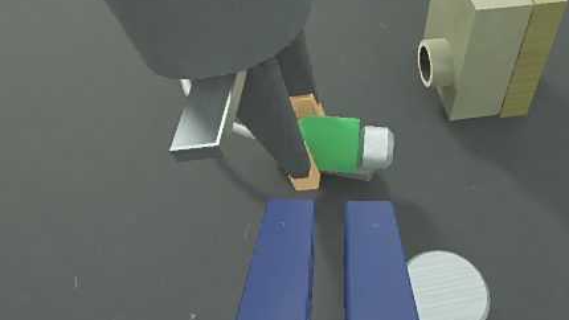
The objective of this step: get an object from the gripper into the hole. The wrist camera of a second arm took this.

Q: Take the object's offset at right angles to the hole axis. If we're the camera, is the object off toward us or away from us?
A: toward us
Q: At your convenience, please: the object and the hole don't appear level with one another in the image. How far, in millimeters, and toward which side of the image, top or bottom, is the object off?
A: Toward the bottom, 34.2 mm
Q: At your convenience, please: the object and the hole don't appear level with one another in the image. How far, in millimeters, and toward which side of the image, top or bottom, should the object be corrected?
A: Toward the top, 34.2 mm
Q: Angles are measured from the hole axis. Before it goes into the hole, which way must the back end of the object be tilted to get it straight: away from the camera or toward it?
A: The back end must be tilted 10° toward the camera.
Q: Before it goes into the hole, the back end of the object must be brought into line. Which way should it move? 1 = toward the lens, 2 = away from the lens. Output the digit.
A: 1
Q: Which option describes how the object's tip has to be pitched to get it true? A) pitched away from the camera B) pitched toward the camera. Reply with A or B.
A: A
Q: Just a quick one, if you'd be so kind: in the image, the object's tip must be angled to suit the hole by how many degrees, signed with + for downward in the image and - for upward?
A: -11°
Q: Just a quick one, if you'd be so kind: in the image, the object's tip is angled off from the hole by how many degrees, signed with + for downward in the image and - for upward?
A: +11°
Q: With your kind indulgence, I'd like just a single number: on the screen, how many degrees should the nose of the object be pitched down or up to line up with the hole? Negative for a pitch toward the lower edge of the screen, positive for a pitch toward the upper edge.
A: +11°
